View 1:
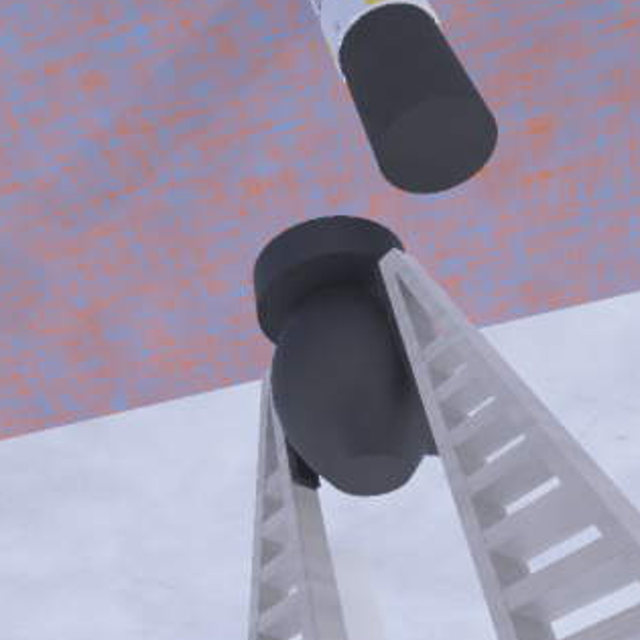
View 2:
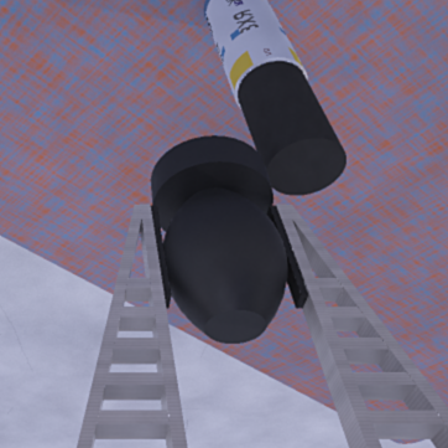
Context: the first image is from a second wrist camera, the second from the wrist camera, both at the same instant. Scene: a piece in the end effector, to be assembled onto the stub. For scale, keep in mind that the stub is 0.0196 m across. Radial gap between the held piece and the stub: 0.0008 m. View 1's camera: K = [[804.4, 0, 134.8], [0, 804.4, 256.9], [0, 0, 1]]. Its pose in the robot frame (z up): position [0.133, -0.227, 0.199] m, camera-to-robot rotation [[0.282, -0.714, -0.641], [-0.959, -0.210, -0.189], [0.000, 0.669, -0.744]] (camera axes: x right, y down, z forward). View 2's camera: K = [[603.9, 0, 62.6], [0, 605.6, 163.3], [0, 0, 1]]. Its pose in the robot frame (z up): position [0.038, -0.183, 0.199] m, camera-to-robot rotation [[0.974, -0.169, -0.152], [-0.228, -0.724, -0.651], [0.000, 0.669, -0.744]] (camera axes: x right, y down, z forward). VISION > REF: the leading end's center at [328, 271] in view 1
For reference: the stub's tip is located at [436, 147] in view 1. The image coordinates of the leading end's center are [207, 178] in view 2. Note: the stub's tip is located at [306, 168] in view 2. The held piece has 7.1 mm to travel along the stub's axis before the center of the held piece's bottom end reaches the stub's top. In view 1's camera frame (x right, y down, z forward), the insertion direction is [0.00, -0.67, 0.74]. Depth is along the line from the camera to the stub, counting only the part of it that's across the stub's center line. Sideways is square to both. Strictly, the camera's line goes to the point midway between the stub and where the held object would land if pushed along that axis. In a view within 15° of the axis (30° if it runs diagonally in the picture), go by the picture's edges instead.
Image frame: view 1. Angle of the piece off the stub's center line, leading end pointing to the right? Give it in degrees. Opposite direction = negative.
2
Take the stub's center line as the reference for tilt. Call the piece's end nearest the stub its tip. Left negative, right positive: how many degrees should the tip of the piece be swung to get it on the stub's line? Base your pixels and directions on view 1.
-2°
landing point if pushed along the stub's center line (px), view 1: [321, 245]
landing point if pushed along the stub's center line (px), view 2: [202, 158]
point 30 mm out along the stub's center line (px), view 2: [348, 262]
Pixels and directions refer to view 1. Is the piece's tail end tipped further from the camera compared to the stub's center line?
yes
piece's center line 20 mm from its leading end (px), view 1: [347, 359]
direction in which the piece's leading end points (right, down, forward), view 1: [0.02, -0.70, 0.71]
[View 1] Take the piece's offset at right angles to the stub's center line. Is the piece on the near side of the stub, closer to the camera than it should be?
No
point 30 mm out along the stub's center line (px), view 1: [496, 269]
